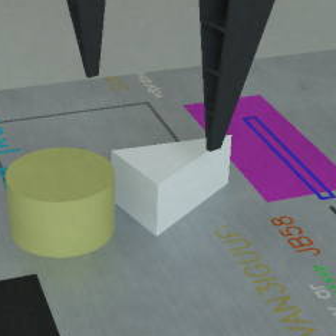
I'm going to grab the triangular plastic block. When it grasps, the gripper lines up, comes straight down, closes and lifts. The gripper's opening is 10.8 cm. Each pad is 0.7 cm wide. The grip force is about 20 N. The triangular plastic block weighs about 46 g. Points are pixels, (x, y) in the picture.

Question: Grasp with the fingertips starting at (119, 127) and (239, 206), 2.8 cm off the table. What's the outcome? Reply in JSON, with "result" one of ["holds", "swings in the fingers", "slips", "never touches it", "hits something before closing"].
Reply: {"result": "holds"}
